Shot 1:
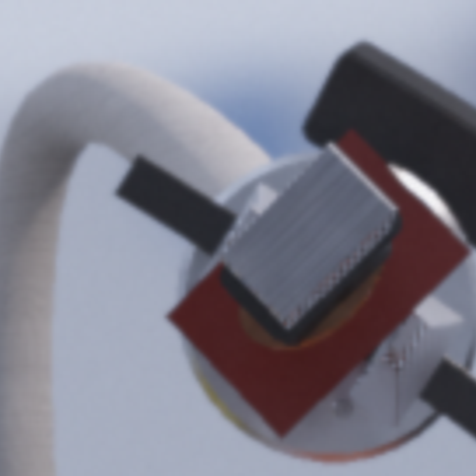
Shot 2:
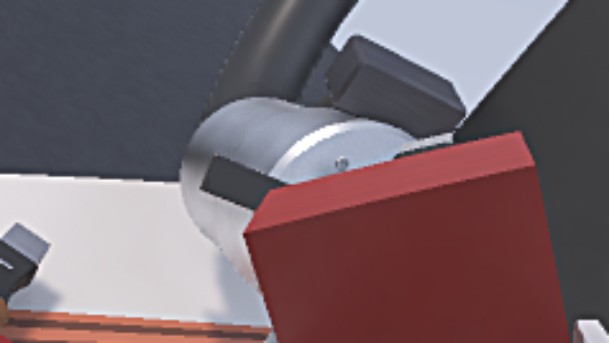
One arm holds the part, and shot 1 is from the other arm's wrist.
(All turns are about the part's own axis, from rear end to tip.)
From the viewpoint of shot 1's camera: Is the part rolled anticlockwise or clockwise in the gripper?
Clockwise
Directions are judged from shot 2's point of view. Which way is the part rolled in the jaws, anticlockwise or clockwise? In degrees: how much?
13° anticlockwise
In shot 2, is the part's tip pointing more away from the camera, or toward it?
Away
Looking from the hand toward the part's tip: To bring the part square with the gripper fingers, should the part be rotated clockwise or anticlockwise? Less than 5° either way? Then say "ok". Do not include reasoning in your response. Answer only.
Clockwise
